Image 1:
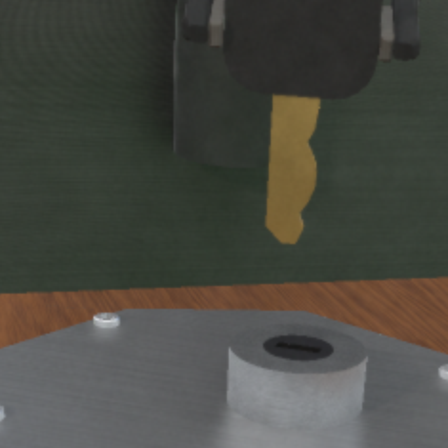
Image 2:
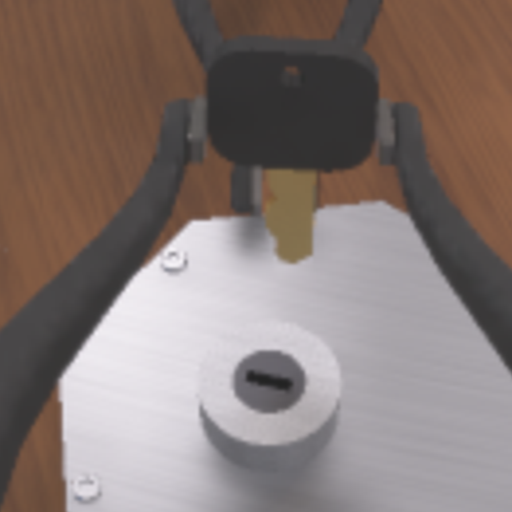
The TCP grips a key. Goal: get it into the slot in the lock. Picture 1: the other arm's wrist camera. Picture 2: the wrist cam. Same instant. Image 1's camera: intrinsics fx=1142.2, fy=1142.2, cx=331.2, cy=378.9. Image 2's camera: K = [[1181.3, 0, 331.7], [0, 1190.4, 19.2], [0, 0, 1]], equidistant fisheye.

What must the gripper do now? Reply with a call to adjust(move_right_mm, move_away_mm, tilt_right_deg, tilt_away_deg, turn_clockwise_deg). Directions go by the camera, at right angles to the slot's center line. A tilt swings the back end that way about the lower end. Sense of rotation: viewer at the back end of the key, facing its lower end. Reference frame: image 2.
adjust(-3.5, -11.8, 0, 0, 10)

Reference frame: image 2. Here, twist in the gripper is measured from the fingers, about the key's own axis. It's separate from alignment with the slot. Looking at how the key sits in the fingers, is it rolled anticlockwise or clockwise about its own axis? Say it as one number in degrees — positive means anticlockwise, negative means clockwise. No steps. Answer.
-3

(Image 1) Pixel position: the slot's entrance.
x=298, y=347

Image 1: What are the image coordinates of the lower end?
x=288, y=241

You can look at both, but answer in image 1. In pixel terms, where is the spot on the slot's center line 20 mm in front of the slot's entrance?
x=304, y=255

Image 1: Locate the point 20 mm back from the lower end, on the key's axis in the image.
x=295, y=136

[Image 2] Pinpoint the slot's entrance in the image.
x=269, y=381

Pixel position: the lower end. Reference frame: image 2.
x=288, y=257

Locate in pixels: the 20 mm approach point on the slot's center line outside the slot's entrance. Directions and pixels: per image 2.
x=269, y=327

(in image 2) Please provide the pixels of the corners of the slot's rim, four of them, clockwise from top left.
x=248, y=369, x=293, y=380, x=290, y=392, x=244, y=381

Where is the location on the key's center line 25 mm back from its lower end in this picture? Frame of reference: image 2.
x=290, y=172

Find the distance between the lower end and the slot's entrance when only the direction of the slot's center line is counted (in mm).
26

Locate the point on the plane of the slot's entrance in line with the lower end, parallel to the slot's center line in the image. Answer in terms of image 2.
x=286, y=332

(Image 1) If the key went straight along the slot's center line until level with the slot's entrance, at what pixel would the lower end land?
x=280, y=367
